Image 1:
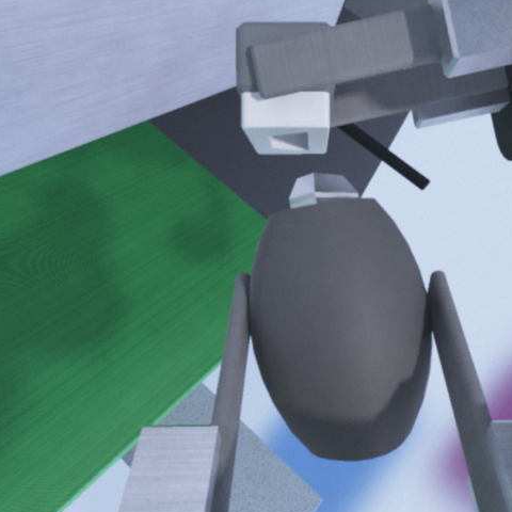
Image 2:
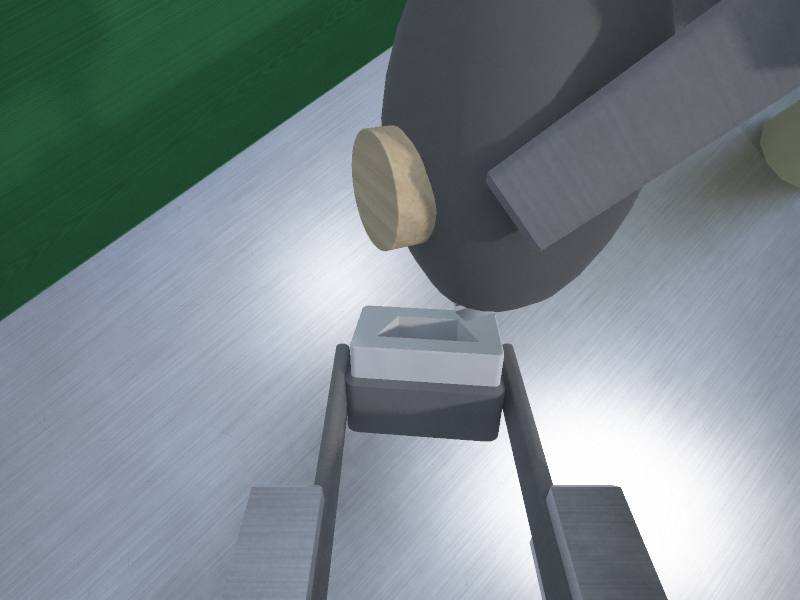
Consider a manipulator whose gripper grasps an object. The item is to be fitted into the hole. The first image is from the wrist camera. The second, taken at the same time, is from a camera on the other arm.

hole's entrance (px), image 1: [289, 142]
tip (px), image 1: [318, 176]
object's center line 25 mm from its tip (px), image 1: [332, 266]
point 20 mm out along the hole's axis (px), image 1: [289, 207]
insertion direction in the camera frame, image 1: [-0.01, -1.00, 0.03]
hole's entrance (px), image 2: [427, 328]
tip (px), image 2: [488, 304]
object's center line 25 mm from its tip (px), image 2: [502, 207]
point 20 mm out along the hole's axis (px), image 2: [431, 259]
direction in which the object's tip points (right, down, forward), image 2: [-0.01, 0.81, 0.58]
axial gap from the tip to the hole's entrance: 12.6 mm
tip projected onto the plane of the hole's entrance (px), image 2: [482, 348]
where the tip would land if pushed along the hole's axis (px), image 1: [317, 131]
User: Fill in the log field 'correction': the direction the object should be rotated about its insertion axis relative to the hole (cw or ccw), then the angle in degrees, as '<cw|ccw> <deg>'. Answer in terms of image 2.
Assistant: cw 30
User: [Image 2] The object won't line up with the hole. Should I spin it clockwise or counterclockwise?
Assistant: Spin it 30° clockwise.
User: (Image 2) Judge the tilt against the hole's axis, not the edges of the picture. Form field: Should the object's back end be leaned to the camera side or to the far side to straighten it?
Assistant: The back end should be leaned 9° to the far side.
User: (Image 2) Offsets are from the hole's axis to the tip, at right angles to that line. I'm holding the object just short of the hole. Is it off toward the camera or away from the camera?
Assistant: It's off toward the camera.
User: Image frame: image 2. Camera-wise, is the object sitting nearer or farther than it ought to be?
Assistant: nearer
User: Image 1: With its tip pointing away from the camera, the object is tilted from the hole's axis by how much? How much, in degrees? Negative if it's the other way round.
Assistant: 0
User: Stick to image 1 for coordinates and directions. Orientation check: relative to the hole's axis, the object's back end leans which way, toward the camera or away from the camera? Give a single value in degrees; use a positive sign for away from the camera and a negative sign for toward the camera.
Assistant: 0
